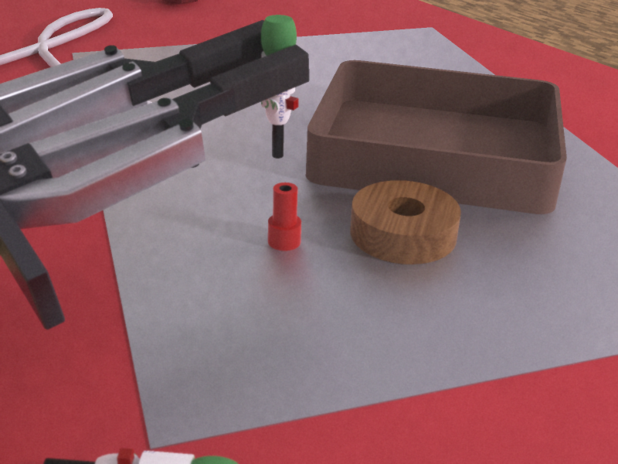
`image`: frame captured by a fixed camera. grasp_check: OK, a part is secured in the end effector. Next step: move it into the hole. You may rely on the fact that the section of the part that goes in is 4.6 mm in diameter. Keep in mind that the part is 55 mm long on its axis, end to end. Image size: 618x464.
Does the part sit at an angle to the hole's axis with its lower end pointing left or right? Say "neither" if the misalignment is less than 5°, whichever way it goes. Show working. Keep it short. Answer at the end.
Lower end at (277, 156)
50 mm back along its center line: (278, 33)
If it were straight, that would be at (279, 33)
The difference has a component of 0.8 px left
At about 2.73 px/mm, that's 0.8 / 2.73 = 0.3 mm
Its top leans asin(0.3 / 50) = 0° that way
=> neither
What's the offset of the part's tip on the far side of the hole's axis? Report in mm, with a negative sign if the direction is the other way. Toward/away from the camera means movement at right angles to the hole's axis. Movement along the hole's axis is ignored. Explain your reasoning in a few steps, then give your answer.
Lower end at (277, 156), hole at (285, 188)
Gap along the axis ≈ 15.8 mm
Pushed straight in, it lands at (277, 190)
Its miss has a component of 2.6 px to the near side
Scale that way ≈ 1.19 px/mm
Offset = 2.6 / 1.19 = 2.2 mm
=> -2.2
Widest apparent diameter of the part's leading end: 11 px
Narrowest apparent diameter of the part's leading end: 5 px
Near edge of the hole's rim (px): (285, 191)
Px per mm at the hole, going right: 2.4
